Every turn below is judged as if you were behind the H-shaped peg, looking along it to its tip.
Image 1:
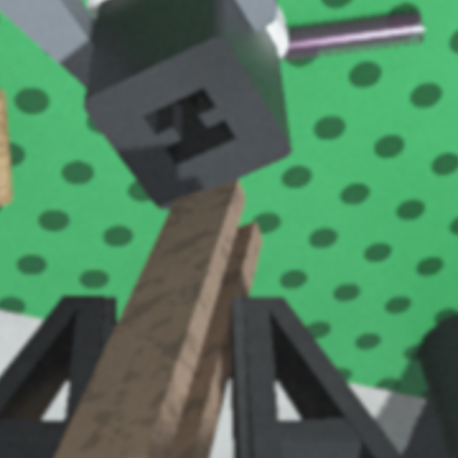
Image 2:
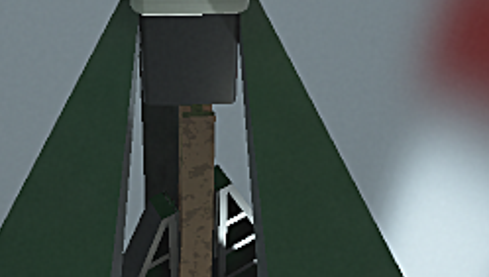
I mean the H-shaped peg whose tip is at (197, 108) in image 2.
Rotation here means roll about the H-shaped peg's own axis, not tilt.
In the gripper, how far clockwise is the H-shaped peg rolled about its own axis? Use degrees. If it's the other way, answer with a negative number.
-23

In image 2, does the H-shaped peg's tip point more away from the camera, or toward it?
toward
